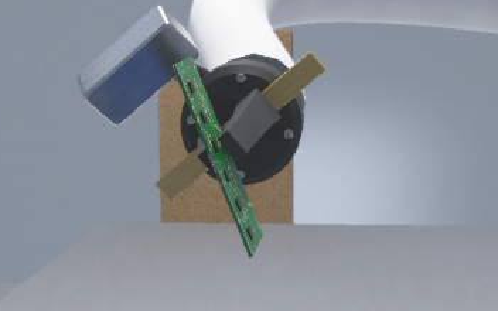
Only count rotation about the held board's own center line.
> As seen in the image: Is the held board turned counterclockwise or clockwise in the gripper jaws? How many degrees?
clockwise, 19°

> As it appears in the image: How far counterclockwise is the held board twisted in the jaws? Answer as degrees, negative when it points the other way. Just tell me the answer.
-19

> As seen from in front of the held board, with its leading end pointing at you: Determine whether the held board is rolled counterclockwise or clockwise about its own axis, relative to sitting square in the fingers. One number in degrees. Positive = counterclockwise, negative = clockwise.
-19

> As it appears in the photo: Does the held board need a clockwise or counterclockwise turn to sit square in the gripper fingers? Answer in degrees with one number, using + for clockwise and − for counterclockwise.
-19
